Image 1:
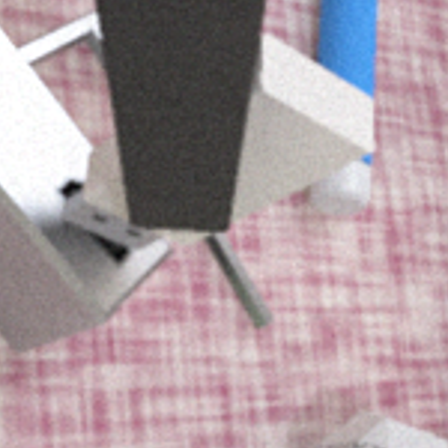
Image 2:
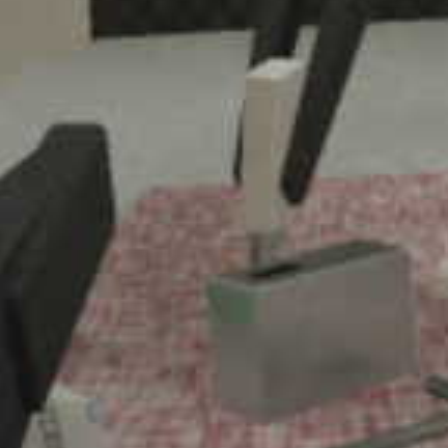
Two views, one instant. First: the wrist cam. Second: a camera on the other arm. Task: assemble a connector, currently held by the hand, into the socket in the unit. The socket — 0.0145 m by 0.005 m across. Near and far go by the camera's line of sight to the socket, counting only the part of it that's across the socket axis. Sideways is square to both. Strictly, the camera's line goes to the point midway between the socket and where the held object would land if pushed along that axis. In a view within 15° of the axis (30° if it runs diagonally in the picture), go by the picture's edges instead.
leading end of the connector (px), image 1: [101, 222]
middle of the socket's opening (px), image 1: [97, 218]
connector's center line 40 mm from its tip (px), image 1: [293, 110]
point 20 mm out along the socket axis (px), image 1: [168, 182]
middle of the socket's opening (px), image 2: [275, 271]
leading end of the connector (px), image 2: [268, 255]
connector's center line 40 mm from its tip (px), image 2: [274, 87]
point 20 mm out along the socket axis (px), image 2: [269, 186]
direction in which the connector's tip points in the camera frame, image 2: [-0.07, 0.95, 0.30]
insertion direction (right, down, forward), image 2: [0.05, 0.98, 0.18]
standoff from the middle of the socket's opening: 3 mm
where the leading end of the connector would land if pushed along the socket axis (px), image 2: [269, 270]
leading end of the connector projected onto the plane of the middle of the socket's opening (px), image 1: [90, 227]

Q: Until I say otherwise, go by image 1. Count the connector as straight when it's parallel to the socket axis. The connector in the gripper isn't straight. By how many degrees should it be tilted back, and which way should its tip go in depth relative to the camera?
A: 9°, tip away from the camera

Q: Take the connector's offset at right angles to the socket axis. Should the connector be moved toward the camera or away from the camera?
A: away from the camera

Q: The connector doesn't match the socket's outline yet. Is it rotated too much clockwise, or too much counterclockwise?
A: It's rotated too much counterclockwise.

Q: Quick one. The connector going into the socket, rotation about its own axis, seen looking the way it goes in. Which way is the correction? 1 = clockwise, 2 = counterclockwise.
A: 1

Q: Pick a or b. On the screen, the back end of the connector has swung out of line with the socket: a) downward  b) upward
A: b
